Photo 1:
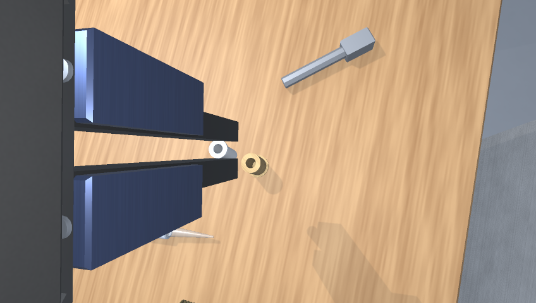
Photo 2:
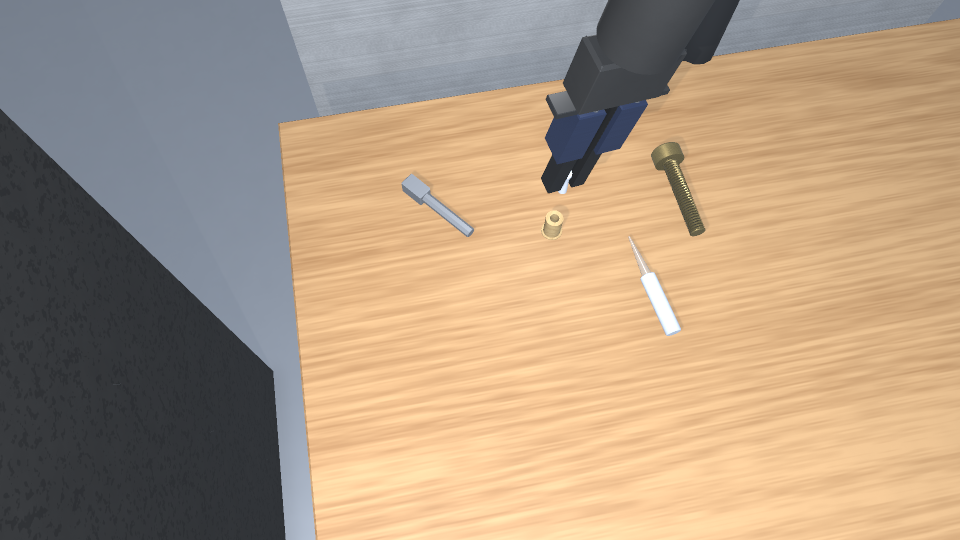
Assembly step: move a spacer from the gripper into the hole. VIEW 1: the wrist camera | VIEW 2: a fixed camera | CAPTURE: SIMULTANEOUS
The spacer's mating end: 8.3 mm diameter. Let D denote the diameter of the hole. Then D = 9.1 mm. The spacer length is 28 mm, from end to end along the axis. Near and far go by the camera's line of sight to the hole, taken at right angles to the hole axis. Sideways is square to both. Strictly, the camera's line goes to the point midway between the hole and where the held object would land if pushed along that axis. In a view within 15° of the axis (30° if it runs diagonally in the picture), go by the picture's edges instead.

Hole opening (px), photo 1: (250, 163)
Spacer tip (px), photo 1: (231, 155)
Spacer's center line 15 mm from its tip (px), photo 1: (224, 152)
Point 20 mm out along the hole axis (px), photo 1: (244, 160)
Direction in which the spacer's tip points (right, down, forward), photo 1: [0.17, 0.15, 0.97]
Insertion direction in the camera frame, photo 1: [0.19, 0.15, 0.97]
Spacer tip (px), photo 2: (562, 190)
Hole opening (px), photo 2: (554, 218)
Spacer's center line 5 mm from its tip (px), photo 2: (562, 187)
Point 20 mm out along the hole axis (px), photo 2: (557, 208)
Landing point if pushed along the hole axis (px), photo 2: (555, 217)
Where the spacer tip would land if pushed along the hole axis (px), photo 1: (250, 163)
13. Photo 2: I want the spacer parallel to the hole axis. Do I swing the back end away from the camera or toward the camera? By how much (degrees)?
1 degree toward
